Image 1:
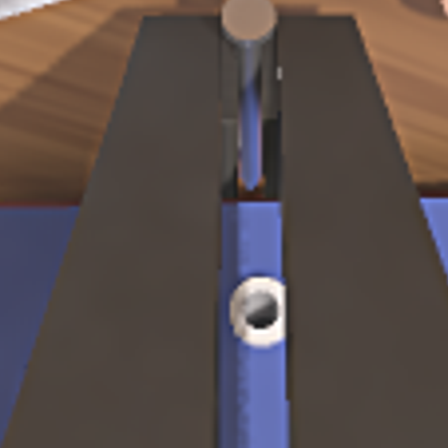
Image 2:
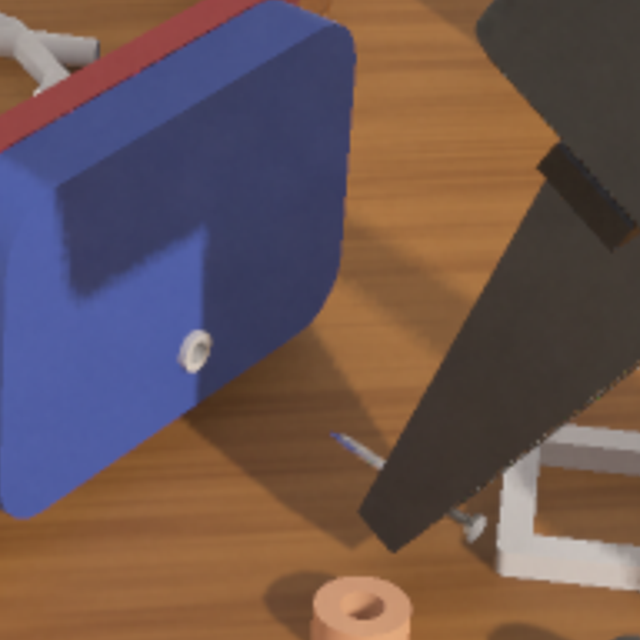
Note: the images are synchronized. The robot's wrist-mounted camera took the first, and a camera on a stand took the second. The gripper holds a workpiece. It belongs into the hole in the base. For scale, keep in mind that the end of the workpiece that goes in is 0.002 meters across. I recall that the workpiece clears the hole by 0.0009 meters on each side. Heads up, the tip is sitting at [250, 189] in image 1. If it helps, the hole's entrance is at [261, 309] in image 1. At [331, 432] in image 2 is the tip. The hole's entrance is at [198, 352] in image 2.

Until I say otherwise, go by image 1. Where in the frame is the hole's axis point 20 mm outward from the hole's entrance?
[253, 247]
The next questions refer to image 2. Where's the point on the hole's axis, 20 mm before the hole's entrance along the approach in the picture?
[298, 399]
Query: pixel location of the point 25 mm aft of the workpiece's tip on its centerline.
[456, 516]
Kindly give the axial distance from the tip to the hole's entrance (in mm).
26.6 mm
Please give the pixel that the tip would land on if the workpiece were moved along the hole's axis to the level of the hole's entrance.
[197, 369]
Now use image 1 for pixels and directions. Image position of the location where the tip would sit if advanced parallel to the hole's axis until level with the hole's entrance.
[261, 278]
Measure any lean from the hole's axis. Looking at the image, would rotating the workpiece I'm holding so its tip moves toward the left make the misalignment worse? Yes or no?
Yes
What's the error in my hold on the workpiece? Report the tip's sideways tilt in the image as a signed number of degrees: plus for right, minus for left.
-3.0°
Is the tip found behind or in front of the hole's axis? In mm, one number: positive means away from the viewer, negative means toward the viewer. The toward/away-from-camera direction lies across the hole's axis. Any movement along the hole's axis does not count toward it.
3.2
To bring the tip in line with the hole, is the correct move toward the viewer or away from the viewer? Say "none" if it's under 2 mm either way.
Toward
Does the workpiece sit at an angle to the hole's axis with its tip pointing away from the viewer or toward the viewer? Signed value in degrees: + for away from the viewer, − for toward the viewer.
-7.9
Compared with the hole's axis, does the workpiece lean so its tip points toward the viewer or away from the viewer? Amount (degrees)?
Toward, 7.9 degrees
